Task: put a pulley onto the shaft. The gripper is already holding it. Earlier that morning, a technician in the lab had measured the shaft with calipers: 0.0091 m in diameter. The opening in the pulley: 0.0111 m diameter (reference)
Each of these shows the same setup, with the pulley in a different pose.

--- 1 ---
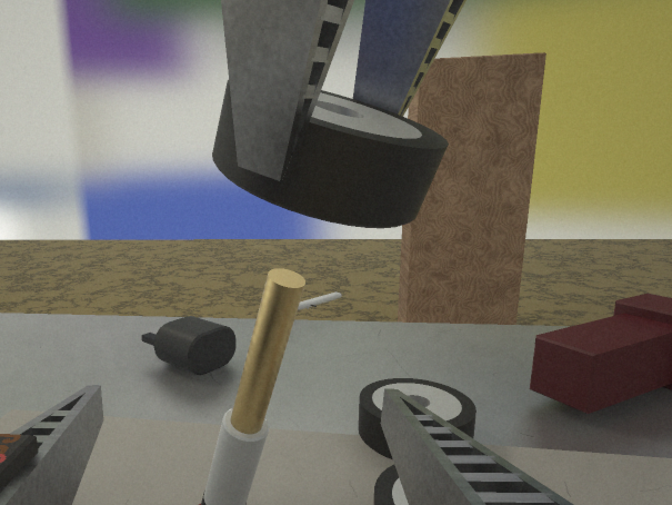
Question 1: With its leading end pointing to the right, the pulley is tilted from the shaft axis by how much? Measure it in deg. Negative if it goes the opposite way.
-2
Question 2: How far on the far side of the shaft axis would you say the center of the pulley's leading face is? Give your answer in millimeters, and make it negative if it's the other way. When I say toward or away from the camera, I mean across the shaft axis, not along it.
2.3
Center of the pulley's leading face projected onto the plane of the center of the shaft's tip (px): (288,273)

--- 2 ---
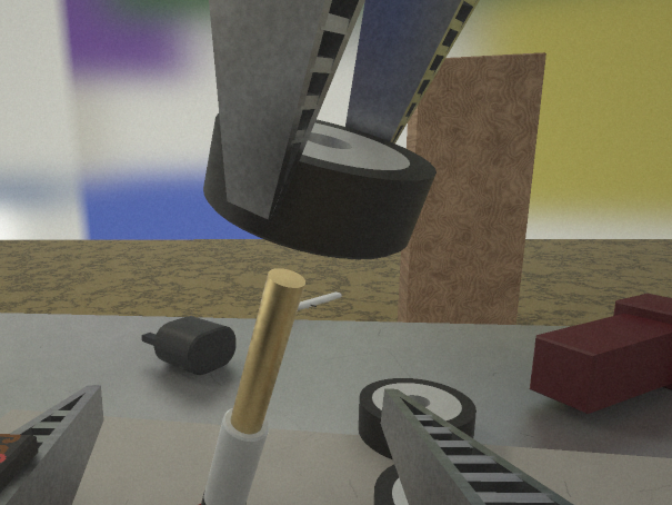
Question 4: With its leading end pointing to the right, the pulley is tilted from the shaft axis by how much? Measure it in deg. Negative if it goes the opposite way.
0
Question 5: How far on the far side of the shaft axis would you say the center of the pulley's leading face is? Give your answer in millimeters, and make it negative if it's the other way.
0.0
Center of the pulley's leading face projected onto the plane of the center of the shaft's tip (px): (286,277)

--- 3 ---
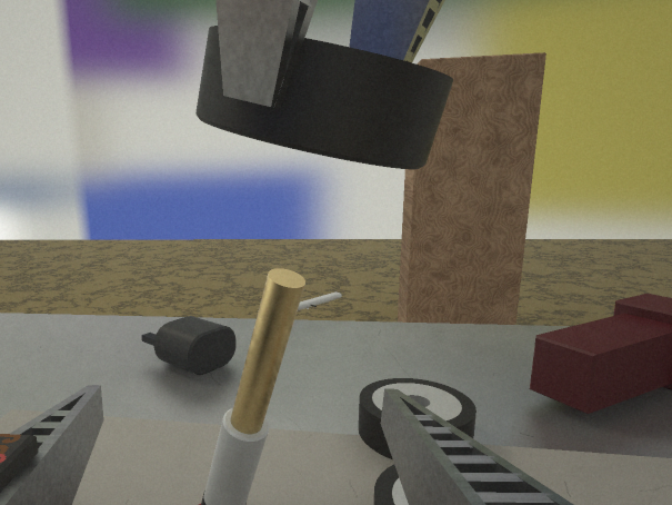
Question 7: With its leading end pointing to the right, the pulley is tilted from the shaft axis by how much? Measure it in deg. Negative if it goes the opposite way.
2
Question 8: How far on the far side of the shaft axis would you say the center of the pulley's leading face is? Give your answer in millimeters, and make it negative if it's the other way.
-3.7
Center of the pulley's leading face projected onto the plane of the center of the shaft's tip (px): (271,281)
